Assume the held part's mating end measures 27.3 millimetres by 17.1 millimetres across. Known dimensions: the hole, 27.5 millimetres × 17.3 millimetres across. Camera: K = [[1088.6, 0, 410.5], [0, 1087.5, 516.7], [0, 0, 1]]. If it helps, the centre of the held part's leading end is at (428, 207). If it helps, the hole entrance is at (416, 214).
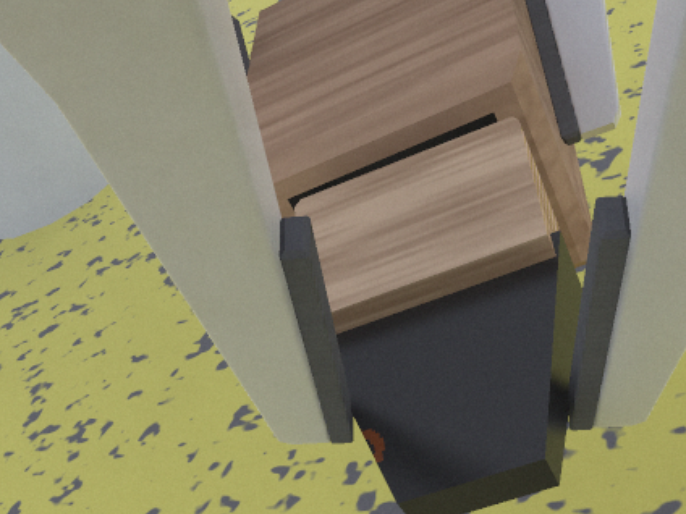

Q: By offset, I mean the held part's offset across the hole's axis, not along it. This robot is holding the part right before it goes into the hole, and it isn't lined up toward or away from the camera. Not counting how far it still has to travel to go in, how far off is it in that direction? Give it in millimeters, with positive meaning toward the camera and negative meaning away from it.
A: +4.3 mm
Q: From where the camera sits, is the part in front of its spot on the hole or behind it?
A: in front
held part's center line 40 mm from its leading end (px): (477, 487)
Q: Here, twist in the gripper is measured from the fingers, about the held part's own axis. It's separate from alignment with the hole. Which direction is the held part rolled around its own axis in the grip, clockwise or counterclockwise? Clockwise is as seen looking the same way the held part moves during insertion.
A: counterclockwise
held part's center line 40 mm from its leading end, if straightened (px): (436, 435)
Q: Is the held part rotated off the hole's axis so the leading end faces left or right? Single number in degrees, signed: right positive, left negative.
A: -6
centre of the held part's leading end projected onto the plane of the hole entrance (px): (427, 183)
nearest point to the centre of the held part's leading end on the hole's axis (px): (417, 238)
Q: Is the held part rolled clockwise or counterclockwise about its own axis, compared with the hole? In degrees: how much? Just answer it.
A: clockwise, 2 deg
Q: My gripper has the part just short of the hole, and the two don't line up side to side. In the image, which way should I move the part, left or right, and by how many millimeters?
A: Left, 1.5 mm
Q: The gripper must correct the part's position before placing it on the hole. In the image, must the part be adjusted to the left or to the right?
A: To the left
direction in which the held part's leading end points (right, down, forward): [-0.12, -0.85, 0.51]
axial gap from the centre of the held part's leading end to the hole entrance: 5.5 mm
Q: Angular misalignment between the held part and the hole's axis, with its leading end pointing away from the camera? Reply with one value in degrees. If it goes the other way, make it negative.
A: -12
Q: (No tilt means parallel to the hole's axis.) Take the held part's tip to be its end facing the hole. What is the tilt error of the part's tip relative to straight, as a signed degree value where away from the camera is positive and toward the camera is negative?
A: -12°
